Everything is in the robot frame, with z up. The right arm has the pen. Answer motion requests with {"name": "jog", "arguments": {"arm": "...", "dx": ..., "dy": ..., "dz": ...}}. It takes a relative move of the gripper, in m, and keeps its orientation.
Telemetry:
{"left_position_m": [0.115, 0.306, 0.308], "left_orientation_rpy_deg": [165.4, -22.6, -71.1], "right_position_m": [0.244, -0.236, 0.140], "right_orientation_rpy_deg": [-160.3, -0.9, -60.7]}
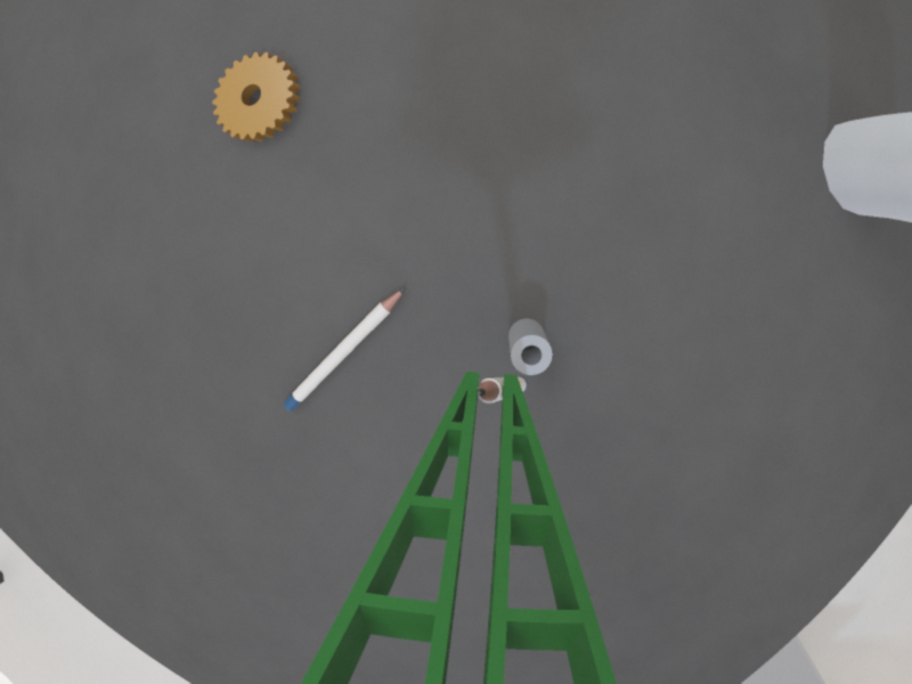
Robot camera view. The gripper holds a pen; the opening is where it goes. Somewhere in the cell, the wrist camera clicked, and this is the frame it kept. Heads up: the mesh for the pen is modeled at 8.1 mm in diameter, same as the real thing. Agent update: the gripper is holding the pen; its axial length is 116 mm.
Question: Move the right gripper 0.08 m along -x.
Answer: {"name": "jog", "arguments": {"arm": "right", "dx": -0.080, "dy": 0.000, "dz": 0.000}}
